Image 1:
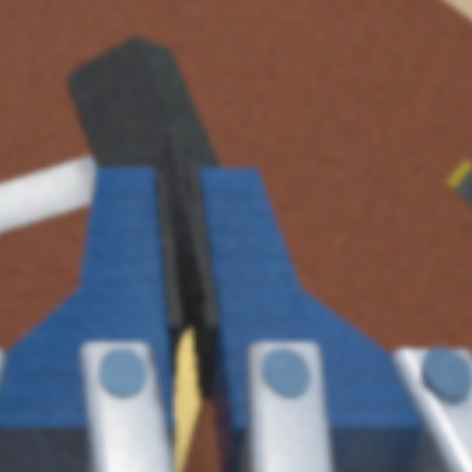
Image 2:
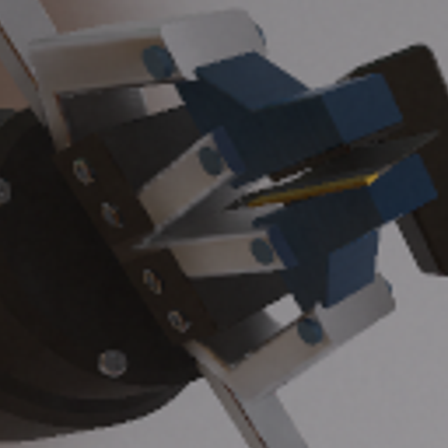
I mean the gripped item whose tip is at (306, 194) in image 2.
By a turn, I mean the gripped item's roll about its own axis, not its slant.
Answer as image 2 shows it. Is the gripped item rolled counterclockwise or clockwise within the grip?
Clockwise
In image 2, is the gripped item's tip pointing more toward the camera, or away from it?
Toward
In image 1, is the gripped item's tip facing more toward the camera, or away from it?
Away
